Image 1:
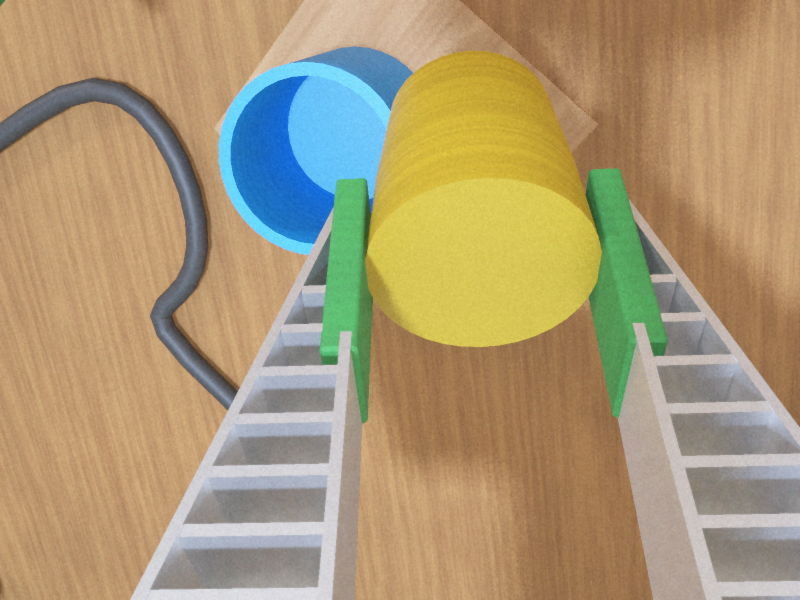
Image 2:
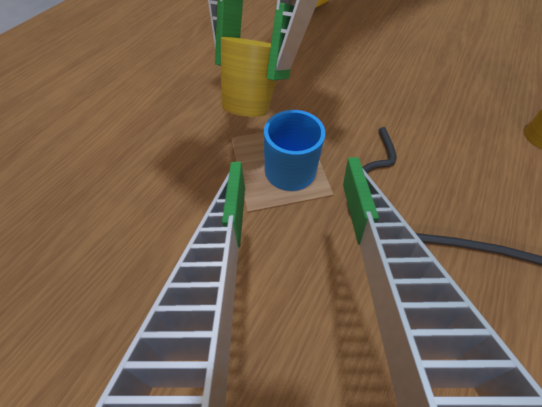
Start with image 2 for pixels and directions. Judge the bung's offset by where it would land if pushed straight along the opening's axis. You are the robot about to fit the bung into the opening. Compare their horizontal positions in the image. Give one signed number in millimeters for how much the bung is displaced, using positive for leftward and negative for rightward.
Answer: +32.4 mm
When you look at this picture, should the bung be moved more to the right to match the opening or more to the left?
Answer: right
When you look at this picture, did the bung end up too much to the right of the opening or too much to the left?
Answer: left
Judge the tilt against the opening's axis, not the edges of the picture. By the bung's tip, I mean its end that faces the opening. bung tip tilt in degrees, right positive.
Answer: -8
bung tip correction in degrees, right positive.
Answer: 8
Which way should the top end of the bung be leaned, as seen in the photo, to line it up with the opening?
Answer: Left
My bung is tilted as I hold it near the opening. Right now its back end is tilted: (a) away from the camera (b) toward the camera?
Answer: a
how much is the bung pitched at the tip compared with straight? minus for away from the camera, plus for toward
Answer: +26°
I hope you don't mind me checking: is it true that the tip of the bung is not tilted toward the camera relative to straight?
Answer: No
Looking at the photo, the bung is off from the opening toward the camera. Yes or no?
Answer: No
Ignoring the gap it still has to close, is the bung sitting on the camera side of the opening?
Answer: No
